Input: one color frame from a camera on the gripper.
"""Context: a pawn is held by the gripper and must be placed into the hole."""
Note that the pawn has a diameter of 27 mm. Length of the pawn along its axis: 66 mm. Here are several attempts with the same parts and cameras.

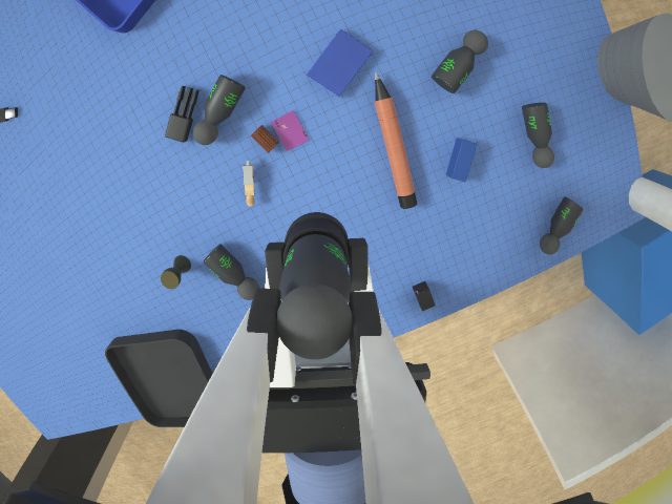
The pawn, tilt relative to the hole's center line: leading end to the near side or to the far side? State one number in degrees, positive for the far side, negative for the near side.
0

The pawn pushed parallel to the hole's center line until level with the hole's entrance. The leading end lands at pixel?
[316, 259]

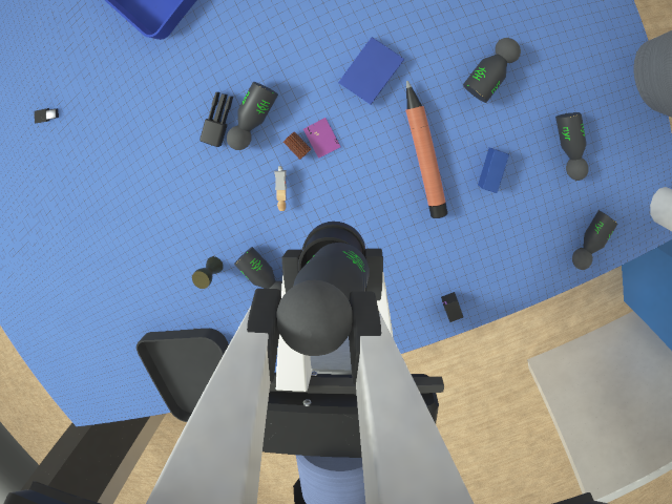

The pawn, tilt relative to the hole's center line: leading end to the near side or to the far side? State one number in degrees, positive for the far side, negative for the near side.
4

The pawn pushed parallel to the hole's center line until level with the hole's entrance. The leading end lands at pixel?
[340, 267]
